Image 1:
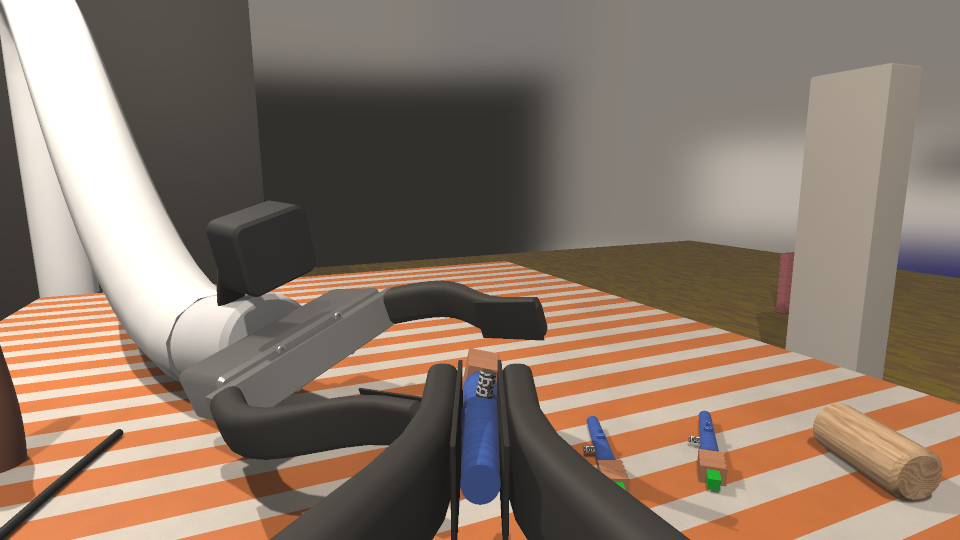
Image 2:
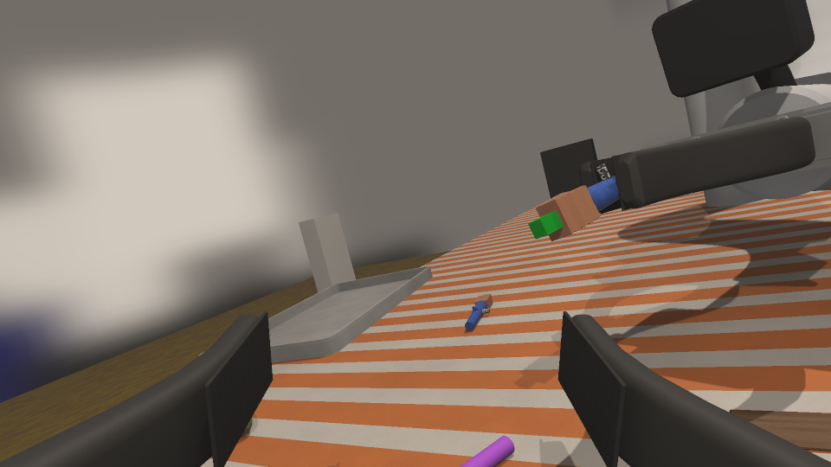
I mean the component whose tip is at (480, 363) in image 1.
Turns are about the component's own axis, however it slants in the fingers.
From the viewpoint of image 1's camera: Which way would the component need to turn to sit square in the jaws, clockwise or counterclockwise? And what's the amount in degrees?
11 deg counterclockwise
